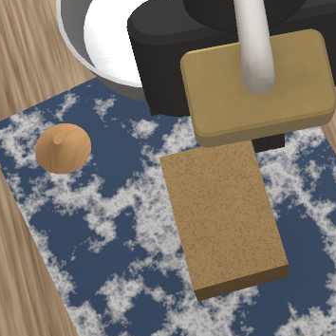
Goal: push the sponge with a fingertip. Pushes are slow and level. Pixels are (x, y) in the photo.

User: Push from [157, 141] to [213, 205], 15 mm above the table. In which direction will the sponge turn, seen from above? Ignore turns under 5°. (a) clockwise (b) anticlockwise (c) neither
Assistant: c
